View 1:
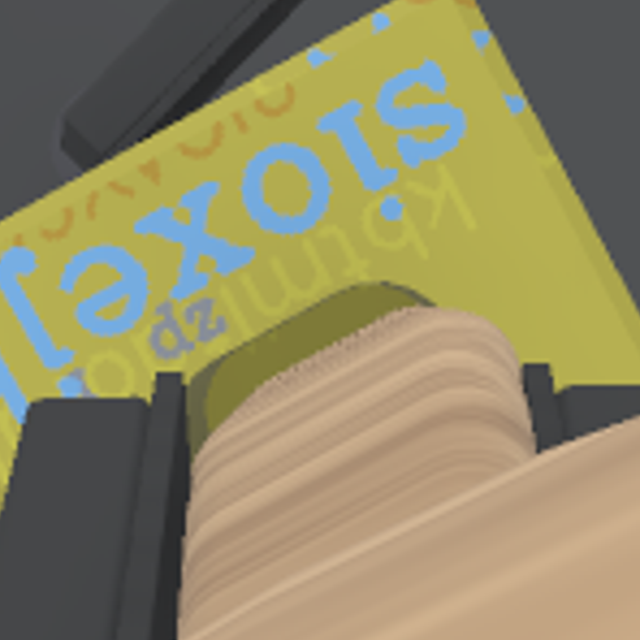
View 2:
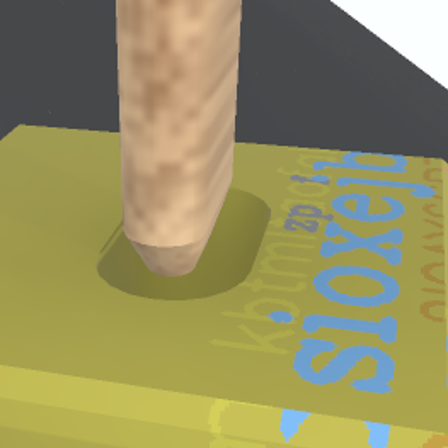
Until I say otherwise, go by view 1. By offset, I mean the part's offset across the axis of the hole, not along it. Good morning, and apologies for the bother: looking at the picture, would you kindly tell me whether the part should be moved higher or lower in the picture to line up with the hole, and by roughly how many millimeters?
Lower, by 1.4 mm
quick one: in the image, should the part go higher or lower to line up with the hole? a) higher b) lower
b
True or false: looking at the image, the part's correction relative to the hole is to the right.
False
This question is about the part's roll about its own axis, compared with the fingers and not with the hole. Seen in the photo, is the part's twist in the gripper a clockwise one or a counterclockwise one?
It's a counterclockwise twist.
